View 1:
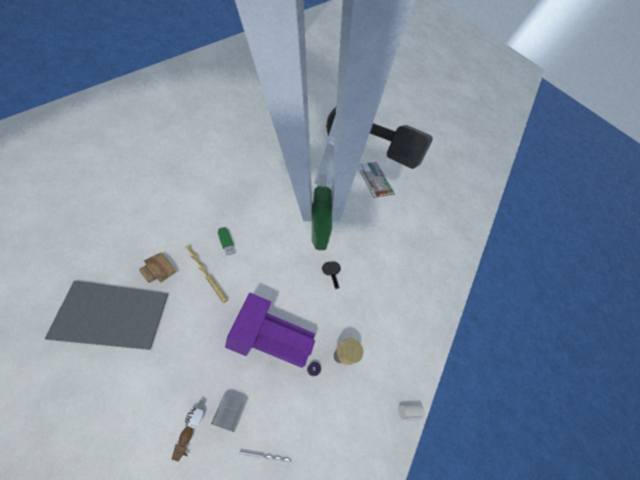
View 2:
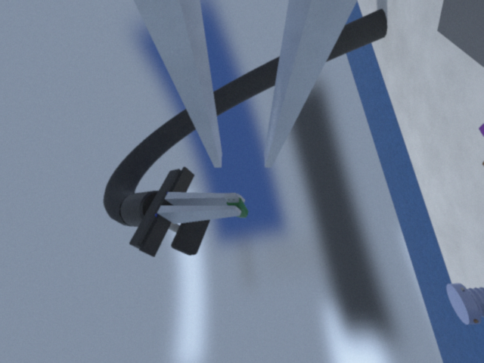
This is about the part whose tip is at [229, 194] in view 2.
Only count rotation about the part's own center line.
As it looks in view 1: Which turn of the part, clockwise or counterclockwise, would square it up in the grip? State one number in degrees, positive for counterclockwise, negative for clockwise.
7.4
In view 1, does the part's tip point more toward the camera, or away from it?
away
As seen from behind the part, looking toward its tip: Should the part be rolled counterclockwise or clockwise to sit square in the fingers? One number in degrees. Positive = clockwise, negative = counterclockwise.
-7.4
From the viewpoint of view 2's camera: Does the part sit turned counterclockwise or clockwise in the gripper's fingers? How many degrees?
counterclockwise, 7.4 degrees
